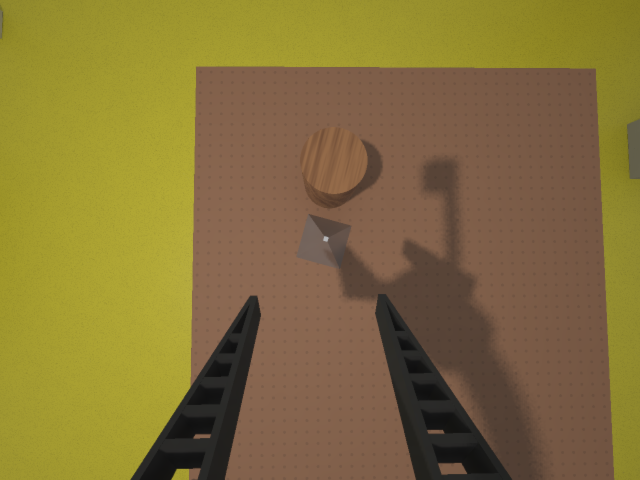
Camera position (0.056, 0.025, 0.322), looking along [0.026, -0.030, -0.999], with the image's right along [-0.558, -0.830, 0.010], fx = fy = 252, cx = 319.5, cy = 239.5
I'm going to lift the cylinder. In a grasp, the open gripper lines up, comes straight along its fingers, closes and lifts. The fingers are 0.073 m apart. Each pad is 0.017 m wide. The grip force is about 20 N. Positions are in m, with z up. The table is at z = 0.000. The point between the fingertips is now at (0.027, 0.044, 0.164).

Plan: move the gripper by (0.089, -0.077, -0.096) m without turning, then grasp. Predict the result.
It's held firmly, and lifts cleanly.

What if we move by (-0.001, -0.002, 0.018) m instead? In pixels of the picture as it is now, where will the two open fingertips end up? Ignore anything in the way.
(256, 312) and (388, 310)

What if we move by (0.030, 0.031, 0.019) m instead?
(173, 298) and (307, 296)

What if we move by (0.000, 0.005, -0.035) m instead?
(263, 299) and (360, 298)

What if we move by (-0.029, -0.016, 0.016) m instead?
(305, 339) and (435, 337)
